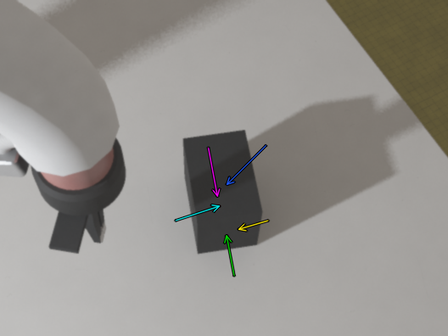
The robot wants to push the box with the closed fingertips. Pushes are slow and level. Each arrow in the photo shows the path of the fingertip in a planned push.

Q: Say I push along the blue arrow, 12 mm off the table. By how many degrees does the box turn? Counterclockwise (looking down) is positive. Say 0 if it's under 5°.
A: 20
